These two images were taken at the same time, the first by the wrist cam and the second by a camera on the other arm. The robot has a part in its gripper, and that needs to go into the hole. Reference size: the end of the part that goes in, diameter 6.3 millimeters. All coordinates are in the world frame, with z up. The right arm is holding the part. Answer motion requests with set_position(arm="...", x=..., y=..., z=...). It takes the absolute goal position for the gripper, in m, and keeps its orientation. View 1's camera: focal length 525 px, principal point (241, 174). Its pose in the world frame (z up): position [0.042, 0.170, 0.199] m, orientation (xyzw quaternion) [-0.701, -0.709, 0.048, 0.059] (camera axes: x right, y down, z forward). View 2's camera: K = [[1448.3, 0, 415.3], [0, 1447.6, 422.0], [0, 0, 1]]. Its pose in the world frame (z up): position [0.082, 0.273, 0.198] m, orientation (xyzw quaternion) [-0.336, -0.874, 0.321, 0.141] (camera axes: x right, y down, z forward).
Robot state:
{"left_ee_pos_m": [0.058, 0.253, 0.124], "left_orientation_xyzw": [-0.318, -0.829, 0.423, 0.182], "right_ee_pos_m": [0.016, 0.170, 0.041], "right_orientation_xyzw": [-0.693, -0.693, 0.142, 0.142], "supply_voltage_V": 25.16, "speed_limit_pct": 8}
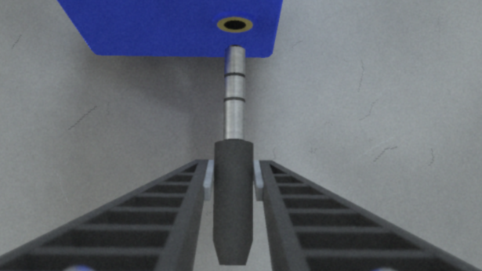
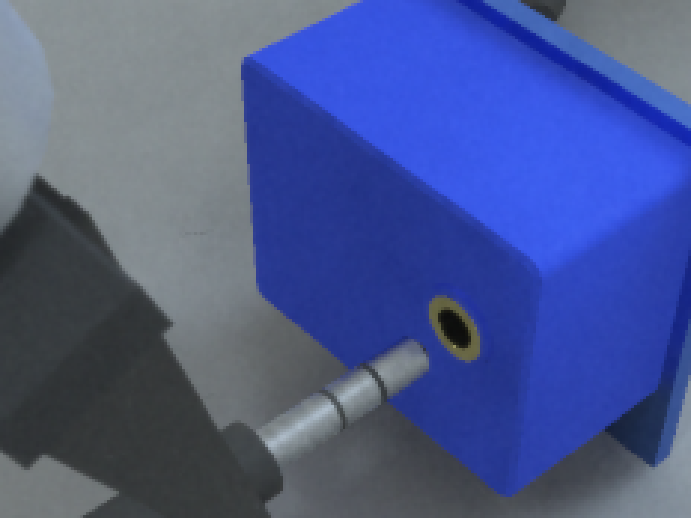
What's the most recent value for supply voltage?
25.16 V
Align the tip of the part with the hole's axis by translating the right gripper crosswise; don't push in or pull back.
set_position(arm="right", x=0.016, y=0.170, z=0.041)
